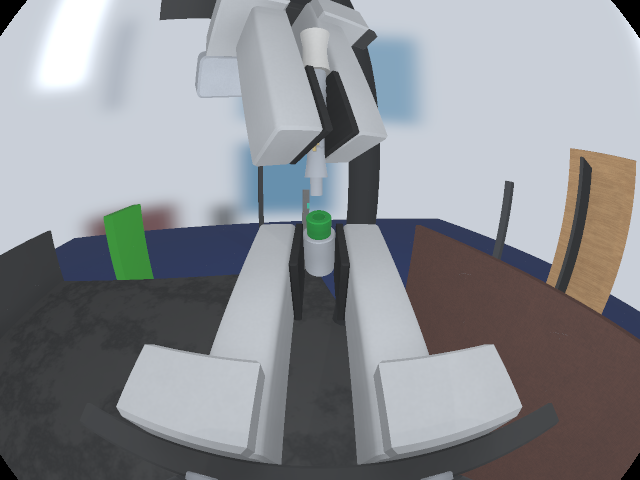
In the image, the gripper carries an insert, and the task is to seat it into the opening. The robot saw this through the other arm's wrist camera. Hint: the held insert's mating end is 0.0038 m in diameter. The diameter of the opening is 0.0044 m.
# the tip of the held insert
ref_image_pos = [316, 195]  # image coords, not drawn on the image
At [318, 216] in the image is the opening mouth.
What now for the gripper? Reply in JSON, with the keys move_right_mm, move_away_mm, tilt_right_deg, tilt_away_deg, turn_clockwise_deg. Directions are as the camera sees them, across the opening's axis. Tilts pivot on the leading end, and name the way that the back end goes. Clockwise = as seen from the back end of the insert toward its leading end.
{"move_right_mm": 0.6, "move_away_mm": -1.0, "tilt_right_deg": -1, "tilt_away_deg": -22, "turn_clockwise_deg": 0}

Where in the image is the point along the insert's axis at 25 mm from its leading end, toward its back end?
[315, 117]

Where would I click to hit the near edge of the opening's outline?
[318, 220]

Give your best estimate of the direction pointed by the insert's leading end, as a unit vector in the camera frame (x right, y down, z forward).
[0.01, 0.94, 0.33]

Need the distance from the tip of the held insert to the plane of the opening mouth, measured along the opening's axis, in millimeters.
7.5 mm

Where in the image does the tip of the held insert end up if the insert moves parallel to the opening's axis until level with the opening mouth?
[316, 214]

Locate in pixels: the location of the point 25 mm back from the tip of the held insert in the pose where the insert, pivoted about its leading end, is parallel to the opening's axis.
[314, 117]
